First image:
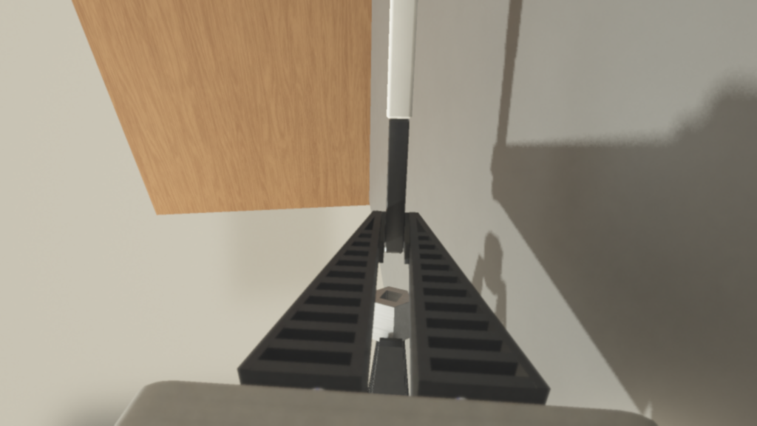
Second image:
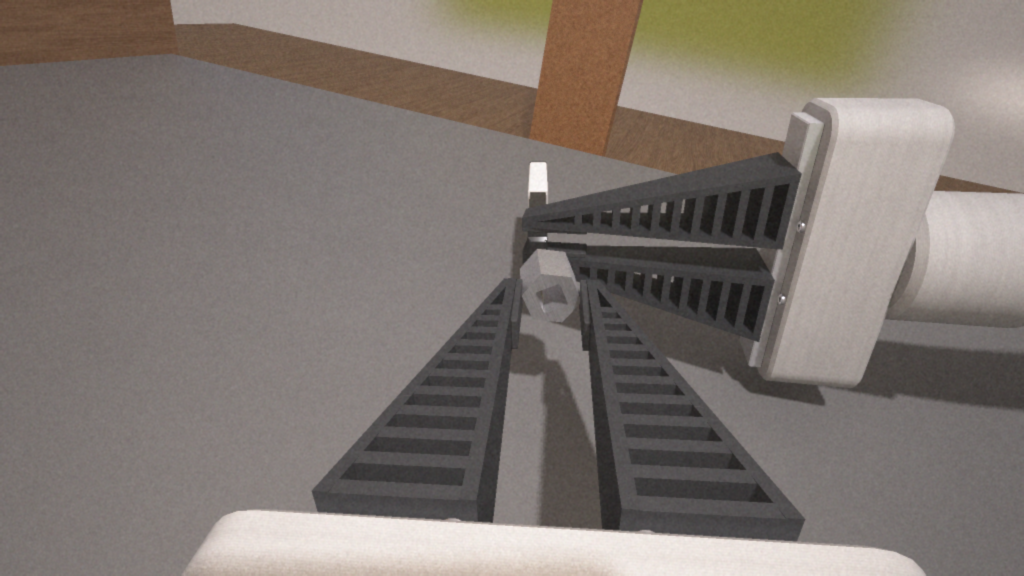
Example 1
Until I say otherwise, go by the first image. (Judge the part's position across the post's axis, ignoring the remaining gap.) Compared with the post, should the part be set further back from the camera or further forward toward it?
Further back
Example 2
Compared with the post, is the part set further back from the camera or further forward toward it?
Further forward
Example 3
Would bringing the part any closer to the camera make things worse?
Yes
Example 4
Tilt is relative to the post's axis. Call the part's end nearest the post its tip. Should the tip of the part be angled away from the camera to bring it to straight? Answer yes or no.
no
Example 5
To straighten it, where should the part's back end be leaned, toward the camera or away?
It should be leaned away from the camera.
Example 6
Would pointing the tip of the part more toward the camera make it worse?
No
